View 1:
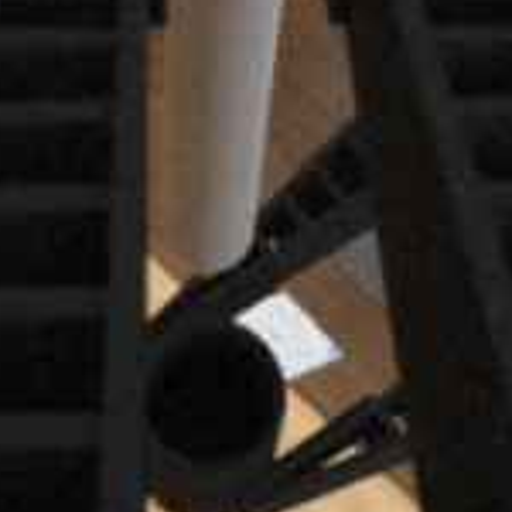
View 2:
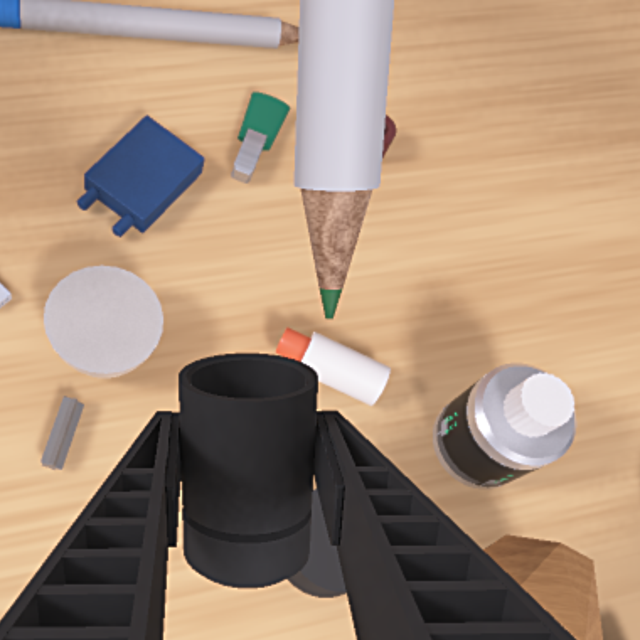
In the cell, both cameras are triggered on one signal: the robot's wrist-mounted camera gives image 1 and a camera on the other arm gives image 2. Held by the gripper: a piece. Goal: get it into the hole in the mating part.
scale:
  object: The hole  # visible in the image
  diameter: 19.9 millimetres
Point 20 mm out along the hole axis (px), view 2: (249, 257)
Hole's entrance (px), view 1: (209, 394)
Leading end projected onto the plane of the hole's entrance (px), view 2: (325, 389)
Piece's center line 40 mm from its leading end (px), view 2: (345, 30)
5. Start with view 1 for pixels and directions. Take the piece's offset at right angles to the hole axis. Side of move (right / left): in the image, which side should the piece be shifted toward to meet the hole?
Right
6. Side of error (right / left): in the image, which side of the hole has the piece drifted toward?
Left
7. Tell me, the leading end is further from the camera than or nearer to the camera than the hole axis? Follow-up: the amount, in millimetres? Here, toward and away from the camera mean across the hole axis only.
Further, 14 mm
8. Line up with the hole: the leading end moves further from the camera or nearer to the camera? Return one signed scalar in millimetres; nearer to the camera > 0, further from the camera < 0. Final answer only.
14
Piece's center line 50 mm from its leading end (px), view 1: (213, 142)
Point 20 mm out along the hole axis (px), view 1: (212, 355)
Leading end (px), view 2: (329, 318)
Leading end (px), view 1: (205, 276)
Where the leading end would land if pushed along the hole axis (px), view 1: (203, 302)
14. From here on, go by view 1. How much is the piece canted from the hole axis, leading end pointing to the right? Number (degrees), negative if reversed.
0
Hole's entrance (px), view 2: (248, 375)
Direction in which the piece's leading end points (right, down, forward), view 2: [0.01, 0.91, 0.41]
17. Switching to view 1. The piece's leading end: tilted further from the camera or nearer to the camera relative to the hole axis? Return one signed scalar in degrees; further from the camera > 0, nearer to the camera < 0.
0
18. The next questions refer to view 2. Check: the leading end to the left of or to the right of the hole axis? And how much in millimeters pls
Right, 13 mm
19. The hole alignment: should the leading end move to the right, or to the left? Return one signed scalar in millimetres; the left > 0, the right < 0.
13
